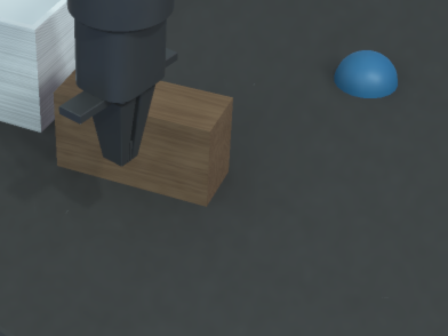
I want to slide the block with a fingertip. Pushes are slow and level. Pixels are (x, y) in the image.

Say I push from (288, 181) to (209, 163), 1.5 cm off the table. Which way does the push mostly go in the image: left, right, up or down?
left

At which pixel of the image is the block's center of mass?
(142, 132)

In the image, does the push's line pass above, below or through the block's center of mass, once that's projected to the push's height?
Through it

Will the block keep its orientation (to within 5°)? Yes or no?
Yes
